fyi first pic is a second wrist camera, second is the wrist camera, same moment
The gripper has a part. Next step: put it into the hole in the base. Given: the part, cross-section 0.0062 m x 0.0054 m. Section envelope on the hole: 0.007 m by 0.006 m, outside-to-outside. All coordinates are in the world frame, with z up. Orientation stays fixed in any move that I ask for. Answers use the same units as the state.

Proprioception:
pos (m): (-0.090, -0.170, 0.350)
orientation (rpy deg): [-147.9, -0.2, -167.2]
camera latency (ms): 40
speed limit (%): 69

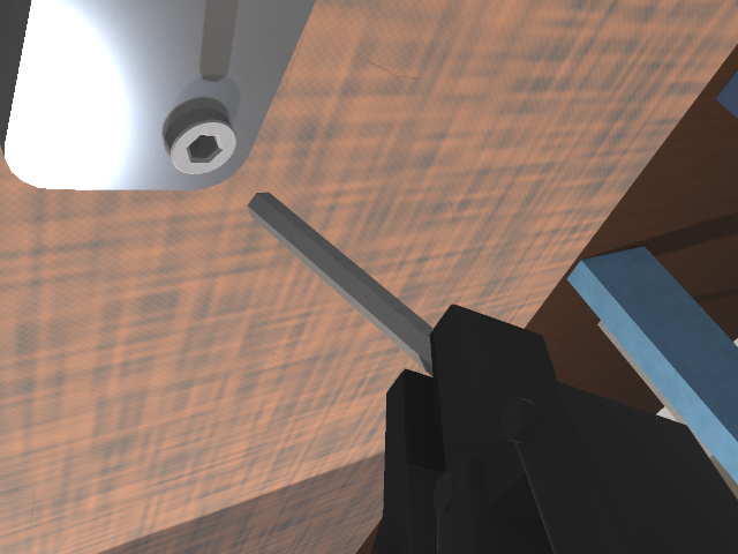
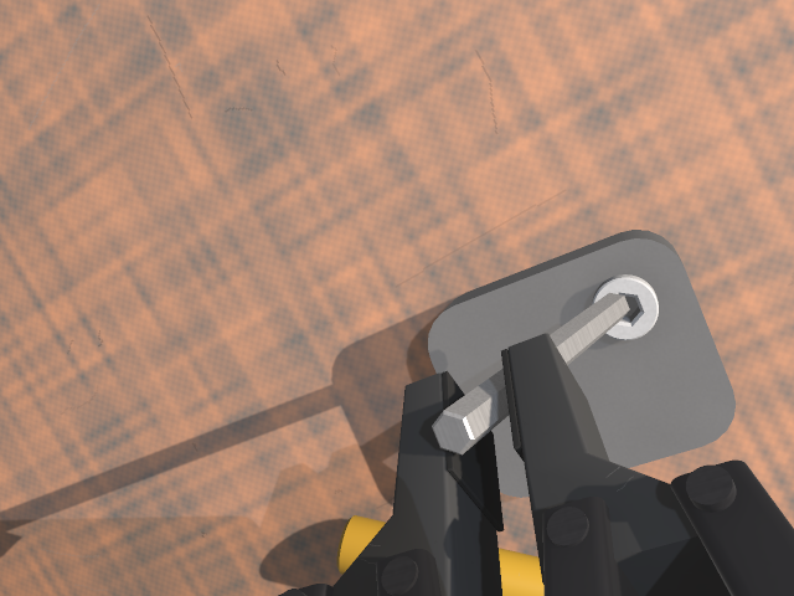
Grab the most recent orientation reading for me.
[-147.9, -0.2, -167.2]
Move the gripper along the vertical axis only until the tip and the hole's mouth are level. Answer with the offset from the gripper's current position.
(0.000, 0.000, -0.017)
